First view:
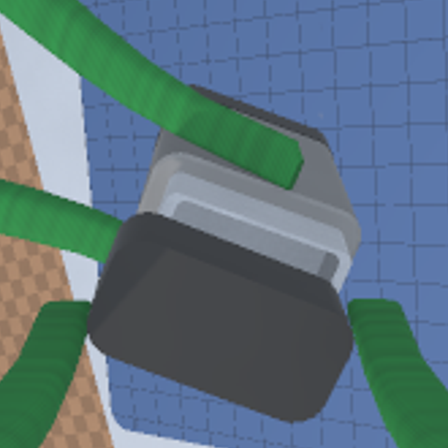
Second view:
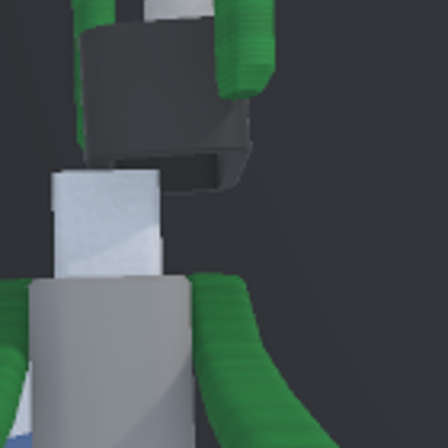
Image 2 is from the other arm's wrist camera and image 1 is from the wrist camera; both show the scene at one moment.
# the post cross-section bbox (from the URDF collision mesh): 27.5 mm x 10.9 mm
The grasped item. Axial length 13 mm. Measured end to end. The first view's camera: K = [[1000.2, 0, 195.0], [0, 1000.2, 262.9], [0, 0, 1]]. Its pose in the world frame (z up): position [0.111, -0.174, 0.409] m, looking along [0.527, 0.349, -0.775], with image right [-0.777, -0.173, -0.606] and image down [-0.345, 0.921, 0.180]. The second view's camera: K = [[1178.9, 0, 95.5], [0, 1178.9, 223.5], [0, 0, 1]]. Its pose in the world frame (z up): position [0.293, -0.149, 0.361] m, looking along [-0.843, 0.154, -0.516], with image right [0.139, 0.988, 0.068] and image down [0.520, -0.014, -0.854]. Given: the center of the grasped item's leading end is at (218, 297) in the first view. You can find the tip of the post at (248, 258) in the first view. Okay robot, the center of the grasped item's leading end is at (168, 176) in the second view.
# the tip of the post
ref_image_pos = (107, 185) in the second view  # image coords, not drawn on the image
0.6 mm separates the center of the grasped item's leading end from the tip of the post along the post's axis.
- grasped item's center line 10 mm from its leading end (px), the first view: (220, 325)
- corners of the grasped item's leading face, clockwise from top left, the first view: (129, 201), (350, 288), (301, 387), (87, 307)
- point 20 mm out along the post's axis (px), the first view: (252, 315)
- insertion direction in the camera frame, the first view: [0.03, -0.35, 0.94]
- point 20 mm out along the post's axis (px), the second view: (102, 12)
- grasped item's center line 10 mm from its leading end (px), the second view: (162, 88)
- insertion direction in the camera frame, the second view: [0.03, 1.00, -0.08]
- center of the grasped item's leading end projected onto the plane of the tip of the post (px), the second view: (168, 182)
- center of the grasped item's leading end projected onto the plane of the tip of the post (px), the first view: (218, 296)
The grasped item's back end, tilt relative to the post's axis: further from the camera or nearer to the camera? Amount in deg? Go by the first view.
nearer, 1°
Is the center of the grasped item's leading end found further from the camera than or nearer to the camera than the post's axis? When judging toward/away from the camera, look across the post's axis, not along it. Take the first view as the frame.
further
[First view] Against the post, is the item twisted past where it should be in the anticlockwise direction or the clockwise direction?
clockwise
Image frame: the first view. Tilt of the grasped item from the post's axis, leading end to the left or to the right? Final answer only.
left
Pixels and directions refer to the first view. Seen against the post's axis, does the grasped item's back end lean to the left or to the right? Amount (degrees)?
right, 2°
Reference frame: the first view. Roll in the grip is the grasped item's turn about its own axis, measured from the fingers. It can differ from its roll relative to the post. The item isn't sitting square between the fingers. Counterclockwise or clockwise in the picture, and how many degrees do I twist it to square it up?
Counterclockwise, 23°
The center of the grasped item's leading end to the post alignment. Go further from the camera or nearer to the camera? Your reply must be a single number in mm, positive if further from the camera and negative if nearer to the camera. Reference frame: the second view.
1.9
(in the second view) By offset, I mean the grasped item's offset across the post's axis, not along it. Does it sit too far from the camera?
No.
